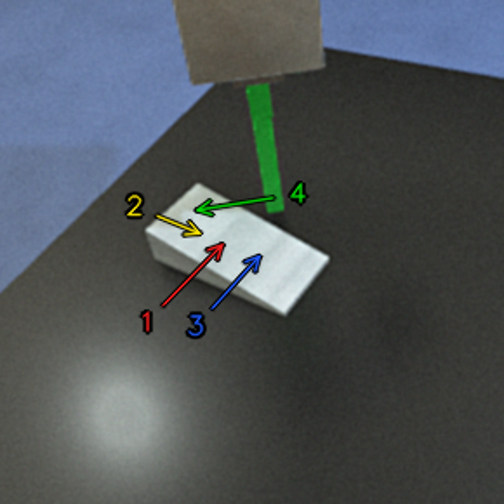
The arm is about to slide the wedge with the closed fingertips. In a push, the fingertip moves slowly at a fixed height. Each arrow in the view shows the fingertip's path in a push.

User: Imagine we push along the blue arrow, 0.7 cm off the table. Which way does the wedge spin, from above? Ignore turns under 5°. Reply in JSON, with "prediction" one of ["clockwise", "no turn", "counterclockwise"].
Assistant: {"prediction": "counterclockwise"}
